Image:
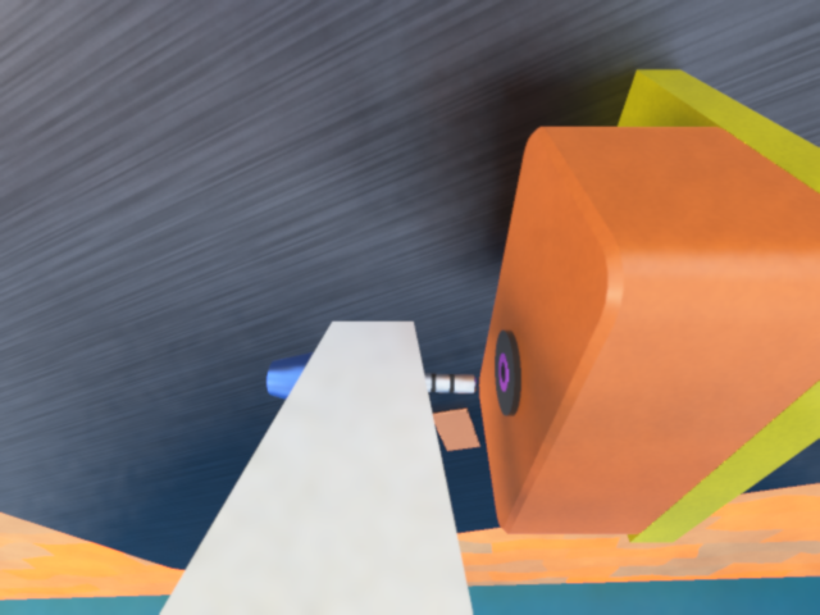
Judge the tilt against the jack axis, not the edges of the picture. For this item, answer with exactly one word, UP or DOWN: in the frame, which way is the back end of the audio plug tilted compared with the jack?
UP
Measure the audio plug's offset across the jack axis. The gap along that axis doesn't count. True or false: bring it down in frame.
False
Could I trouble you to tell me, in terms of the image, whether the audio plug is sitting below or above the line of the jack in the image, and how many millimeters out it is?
Below, 2.3 mm
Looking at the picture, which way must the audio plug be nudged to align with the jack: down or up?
Up
